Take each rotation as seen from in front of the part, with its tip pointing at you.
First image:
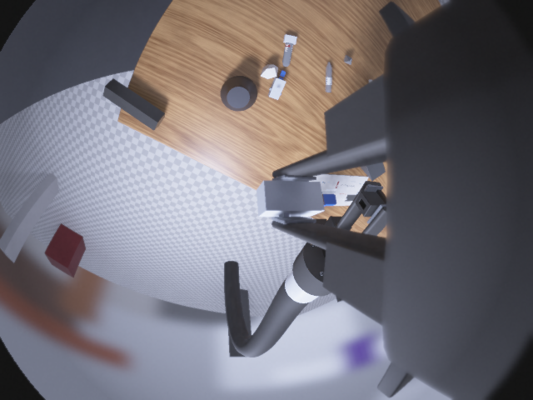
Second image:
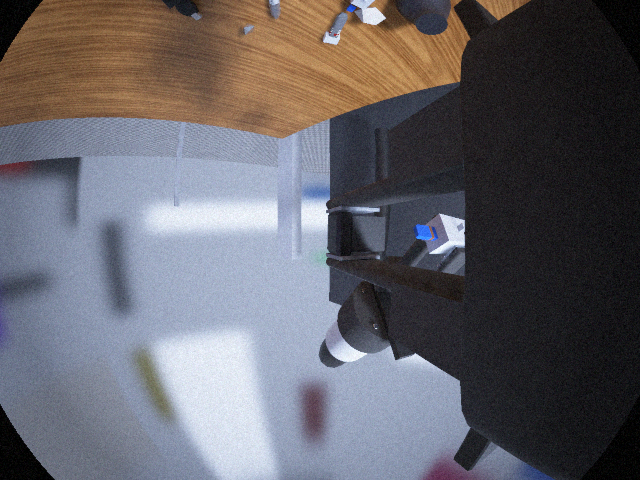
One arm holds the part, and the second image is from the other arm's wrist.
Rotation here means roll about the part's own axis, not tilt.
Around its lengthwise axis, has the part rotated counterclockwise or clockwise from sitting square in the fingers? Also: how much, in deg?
16.2 deg clockwise
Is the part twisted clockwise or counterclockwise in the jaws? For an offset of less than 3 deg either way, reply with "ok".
Clockwise
